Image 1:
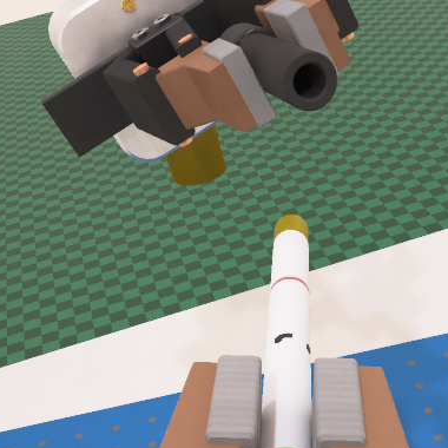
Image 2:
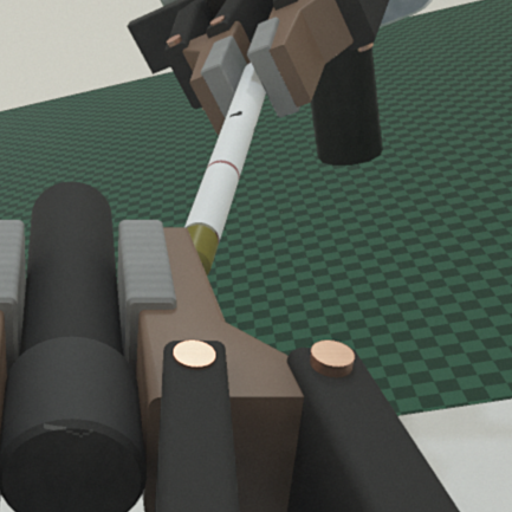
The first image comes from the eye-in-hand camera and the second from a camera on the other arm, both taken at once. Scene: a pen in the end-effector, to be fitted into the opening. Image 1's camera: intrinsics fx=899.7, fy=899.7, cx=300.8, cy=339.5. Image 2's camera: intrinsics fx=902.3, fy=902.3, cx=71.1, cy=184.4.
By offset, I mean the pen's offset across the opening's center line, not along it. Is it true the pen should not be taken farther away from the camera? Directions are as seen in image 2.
Yes

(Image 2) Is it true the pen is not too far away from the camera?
No

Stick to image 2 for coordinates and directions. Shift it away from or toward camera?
Toward

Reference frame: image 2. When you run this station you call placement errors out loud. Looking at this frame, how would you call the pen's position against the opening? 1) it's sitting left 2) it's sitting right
2

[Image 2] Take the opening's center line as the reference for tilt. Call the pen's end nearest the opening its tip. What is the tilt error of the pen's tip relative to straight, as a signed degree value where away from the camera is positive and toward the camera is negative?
+3°

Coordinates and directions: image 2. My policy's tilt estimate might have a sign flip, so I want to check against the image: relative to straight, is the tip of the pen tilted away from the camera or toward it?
The tip is tilted away from the camera.

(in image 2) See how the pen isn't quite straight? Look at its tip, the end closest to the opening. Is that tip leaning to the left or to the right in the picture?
Left

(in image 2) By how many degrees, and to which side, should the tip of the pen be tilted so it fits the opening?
19° to the right
